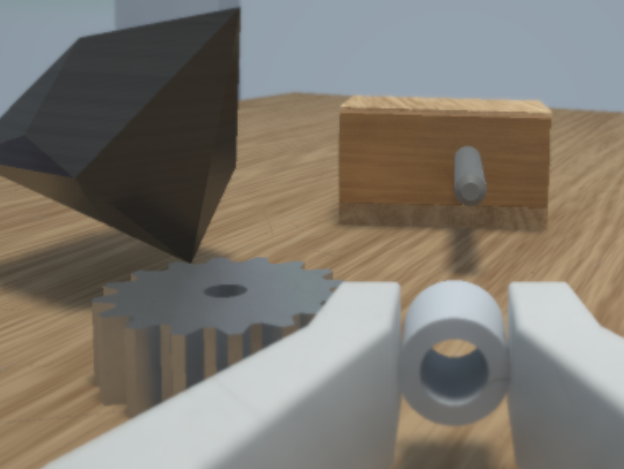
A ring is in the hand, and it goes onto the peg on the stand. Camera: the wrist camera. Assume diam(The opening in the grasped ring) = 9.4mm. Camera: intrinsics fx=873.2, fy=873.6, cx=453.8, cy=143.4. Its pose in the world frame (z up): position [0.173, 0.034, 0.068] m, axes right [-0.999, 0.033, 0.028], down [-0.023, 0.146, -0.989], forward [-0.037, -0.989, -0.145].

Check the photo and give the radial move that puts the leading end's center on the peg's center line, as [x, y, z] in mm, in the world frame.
[-4.1, 0.1, 3.6]
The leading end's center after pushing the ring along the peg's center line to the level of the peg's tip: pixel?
(454, 205)
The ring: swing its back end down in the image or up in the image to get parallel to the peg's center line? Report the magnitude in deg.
0 degrees
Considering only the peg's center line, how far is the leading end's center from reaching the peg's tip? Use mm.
Unclear when looking along the axis: roughly 69 to 92 mm. A side view would settle it.
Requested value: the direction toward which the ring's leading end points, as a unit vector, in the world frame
[-0.03, -1.00, 0.00]
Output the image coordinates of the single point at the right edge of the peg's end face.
(479, 191)
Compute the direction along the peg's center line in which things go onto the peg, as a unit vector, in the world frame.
[-0.03, -1.00, 0.00]
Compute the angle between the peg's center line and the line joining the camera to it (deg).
12 degrees
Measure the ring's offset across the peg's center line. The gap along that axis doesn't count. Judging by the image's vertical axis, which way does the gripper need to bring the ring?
Up
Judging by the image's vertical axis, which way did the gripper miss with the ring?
Down
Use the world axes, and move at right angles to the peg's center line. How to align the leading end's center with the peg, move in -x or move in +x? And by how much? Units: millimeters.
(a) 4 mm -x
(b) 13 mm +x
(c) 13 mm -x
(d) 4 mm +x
a
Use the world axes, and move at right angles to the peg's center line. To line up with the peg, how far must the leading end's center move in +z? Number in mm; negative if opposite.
4
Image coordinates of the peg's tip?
(470, 191)
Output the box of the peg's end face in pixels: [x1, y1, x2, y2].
[461, 182, 479, 200]
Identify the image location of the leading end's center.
(454, 327)
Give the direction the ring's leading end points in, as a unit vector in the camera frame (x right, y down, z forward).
[0.00, -0.14, 0.99]
